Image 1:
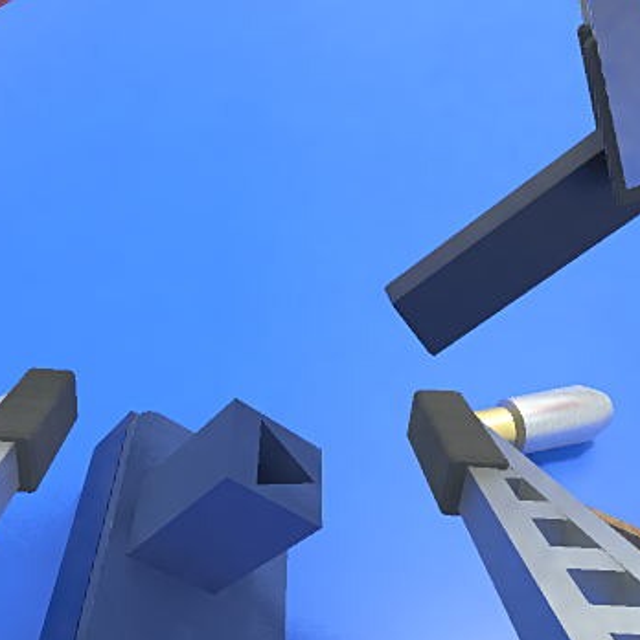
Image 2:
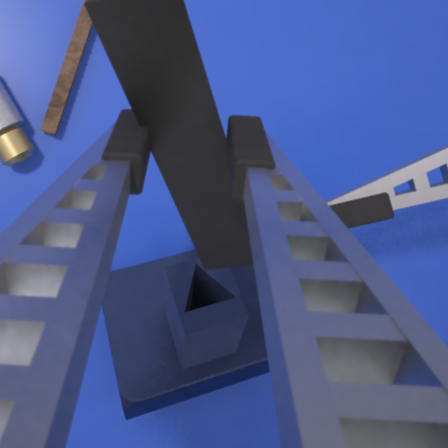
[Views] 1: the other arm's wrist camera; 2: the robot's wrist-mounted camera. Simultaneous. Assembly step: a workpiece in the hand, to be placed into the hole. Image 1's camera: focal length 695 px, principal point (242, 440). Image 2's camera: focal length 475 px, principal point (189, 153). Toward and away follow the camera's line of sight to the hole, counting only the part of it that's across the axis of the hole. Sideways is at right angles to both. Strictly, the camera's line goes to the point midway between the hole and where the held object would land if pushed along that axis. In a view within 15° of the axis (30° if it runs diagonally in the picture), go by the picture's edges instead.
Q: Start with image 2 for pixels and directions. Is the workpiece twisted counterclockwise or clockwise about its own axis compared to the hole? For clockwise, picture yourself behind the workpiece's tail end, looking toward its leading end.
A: clockwise
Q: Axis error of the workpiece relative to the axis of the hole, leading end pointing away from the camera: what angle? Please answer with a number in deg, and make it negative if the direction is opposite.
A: -4
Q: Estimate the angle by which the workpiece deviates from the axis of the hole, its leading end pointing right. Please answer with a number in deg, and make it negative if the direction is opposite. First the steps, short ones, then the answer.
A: Leading end at (234, 253)
50 mm back along its center line: (179, 105)
If it were straight, that would be at (264, 122)
The difference has a component of 88.3 px left
At about 5.27 px/mm, that's 88.3 / 5.27 = 16.8 mm
Its tail end leans asin(16.8 / 50) = 20° that way, so its leading end points right
Answer: 20
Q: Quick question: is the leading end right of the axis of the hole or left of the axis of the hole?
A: right
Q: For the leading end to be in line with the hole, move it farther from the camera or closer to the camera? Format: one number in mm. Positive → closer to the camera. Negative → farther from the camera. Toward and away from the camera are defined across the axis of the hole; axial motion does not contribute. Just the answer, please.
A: -7.8
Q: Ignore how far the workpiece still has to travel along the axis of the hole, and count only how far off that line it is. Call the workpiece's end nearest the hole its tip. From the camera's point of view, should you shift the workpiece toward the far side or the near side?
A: The far side
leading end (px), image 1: (402, 316)
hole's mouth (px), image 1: (278, 461)
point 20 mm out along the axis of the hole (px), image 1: (343, 413)
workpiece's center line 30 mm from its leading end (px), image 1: (565, 198)
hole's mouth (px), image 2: (205, 290)
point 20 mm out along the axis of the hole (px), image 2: (209, 264)
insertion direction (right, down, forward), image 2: [-0.04, 0.64, 0.77]
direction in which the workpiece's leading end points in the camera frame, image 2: [0.28, 0.72, 0.64]
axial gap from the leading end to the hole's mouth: 44.4 mm
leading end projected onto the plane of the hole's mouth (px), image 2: (219, 316)
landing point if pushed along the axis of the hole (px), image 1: (241, 447)
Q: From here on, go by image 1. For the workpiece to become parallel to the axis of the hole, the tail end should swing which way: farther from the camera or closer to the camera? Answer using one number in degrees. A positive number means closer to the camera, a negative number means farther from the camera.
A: 20
